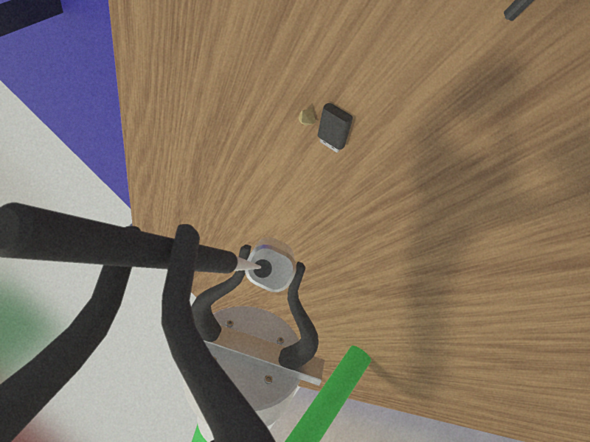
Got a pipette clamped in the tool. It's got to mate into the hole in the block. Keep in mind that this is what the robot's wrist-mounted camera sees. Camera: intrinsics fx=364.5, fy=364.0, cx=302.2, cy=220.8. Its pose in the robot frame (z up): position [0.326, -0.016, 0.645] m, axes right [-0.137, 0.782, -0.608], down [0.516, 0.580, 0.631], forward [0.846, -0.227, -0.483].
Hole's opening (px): (262, 268)
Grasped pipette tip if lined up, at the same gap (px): (261, 273)
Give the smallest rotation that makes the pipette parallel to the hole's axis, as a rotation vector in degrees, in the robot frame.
[-9, 2, -16]
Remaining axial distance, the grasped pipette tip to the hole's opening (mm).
Can't tell exactly from nearly end-on: roughly 8 to 26 mm. A look from the side would settle it.
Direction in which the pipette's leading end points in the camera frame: [0.19, 0.17, 0.97]
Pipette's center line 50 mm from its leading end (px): (207, 259)
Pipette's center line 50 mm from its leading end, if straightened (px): (248, 298)
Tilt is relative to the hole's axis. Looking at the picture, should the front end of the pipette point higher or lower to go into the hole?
higher
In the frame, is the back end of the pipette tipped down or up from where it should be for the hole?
up
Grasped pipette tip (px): (259, 267)
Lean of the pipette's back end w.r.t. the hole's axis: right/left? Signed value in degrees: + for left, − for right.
13.9
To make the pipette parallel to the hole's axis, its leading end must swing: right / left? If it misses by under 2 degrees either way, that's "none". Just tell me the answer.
Left
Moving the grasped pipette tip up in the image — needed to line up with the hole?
No
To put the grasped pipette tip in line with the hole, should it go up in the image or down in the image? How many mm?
Down, 3 mm
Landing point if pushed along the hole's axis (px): (261, 262)
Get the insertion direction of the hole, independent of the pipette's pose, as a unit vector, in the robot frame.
[0.83, -0.30, -0.48]
